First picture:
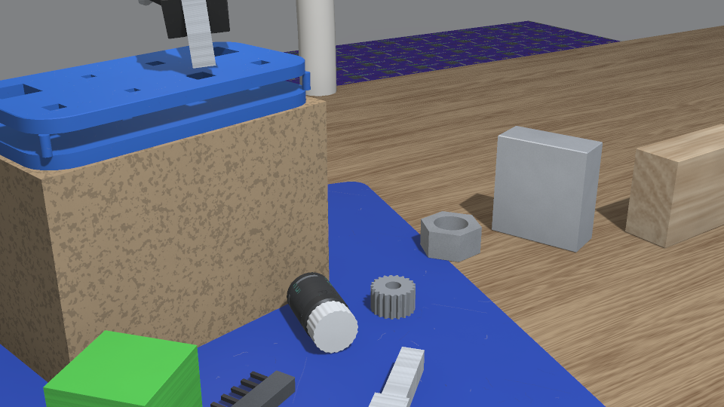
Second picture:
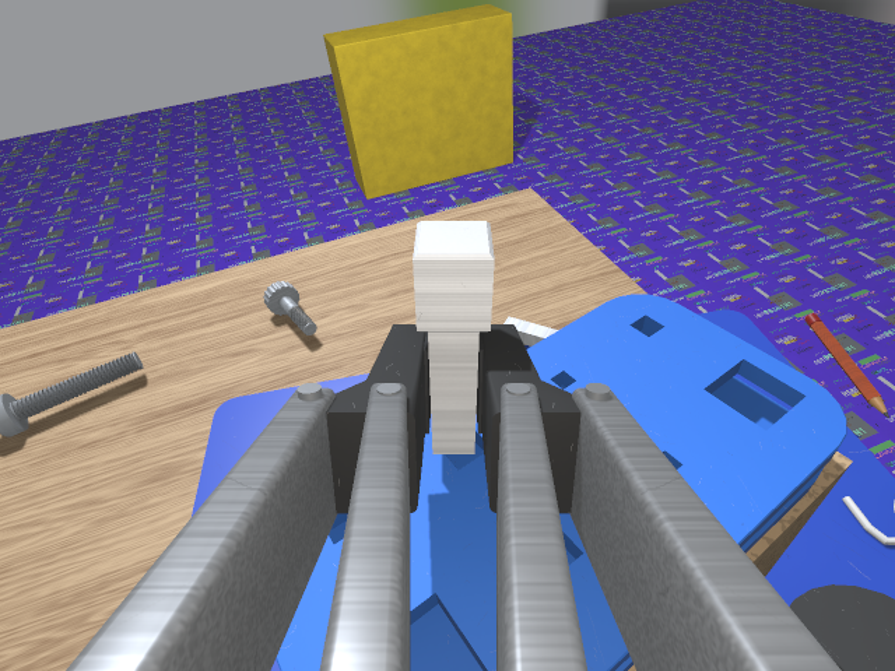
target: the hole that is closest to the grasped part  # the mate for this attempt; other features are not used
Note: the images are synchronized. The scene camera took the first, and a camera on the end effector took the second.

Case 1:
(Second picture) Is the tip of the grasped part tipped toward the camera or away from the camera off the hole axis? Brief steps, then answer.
If it were straight, the grasped part would be seen about 37° from end-on
It's seen about 41° from end-on
Its top leans 41 - 37 = 4° away from the camera, so its tip points toward the camera
Answer: toward
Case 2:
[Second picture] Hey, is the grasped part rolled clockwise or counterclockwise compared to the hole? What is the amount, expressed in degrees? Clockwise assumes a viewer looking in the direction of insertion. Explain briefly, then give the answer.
Across its tip, its midline runs from (433,437) to (474,437)
Matched to the hole, that would run from (436,447) to (470,429)
So it's rolled about 35° clockwise
Answer: clockwise, 35°
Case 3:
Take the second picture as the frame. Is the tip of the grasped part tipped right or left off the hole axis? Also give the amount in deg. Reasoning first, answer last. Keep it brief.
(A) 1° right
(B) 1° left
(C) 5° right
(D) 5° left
Tip at (453,437)
50 mm back along its center line: (453,303)
If it were straight, that would be at (435,313)
The difference has a component of 18.9 px right
At about 4.1 px/mm, that's 18.9 / 4.1 = 4.6 mm
Its top leans asin(4.6 / 50) = 5° that way, so its tip points left
Answer: D
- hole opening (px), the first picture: (200,75)
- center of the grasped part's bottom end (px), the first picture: (204,63)
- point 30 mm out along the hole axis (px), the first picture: (196,20)
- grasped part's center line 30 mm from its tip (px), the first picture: (195,9)
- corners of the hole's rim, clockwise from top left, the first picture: (183,75), (202,71), (216,75), (197,79)
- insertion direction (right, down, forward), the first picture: [0.00, 0.92, 0.38]
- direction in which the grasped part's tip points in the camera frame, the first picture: [0.07, 0.88, 0.47]
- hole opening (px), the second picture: (463,444)
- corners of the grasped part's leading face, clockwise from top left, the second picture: (433,422), (473,422), (474,454), (432,454)
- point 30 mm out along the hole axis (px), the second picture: (455,380)
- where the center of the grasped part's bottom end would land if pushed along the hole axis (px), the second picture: (455,449)
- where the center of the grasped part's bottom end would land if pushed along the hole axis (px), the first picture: (204,74)
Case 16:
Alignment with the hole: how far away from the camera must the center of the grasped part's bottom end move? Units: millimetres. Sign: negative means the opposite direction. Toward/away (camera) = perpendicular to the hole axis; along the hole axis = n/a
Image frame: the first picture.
-1.8
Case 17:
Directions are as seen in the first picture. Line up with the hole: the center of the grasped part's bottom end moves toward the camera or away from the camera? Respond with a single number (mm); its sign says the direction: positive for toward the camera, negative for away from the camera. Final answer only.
+1.8
